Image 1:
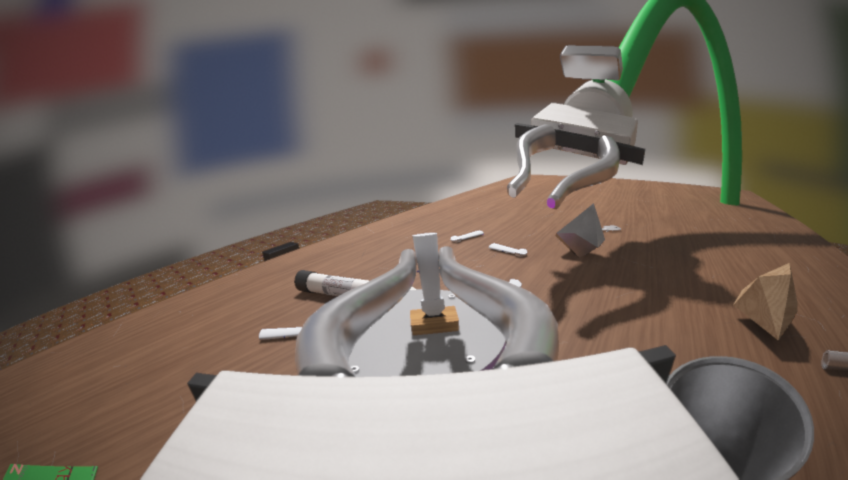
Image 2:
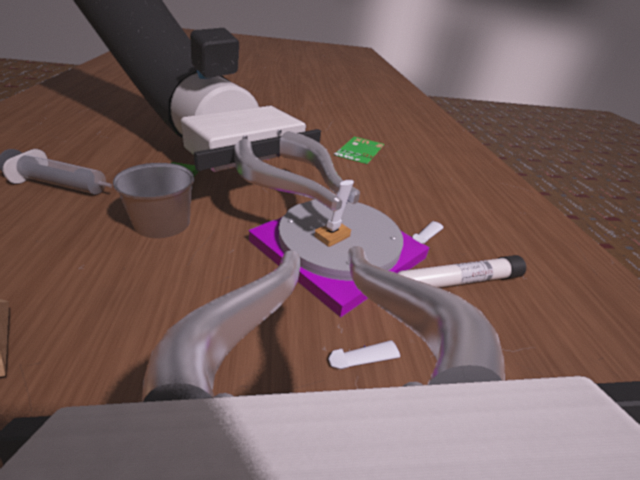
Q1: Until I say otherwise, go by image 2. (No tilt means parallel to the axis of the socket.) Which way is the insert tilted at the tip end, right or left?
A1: Left
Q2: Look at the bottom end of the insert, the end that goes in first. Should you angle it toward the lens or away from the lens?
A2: toward
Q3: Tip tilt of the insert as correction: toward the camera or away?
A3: As correction, the tip should be tilted 3° toward the camera.
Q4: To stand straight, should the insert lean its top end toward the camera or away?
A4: away
